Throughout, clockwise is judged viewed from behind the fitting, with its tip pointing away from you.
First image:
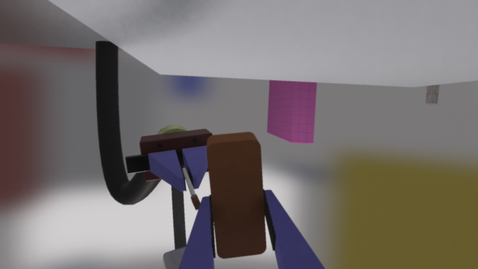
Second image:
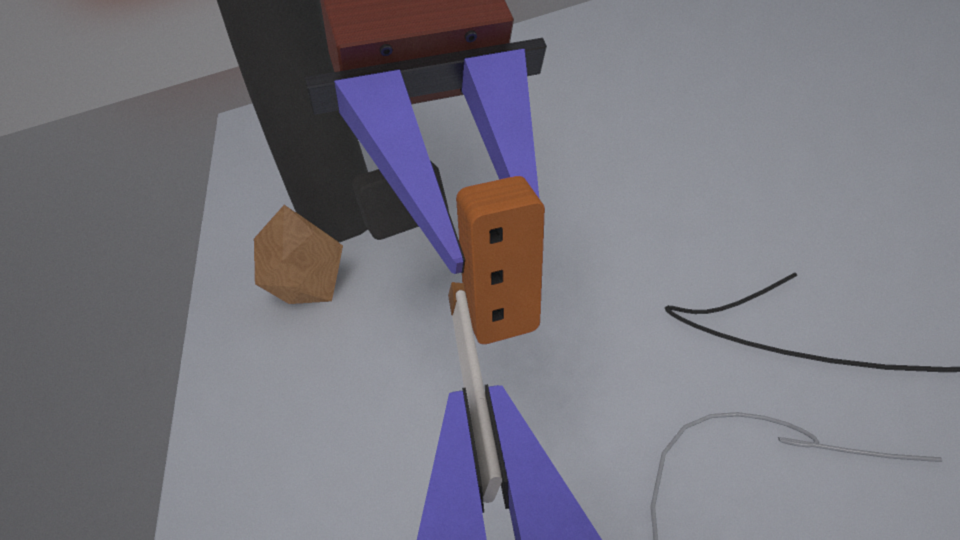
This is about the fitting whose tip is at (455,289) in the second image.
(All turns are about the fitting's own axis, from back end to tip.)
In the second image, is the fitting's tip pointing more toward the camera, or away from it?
Away
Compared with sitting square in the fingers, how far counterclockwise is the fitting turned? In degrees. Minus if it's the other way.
-17
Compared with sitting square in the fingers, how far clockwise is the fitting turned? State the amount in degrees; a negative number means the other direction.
17
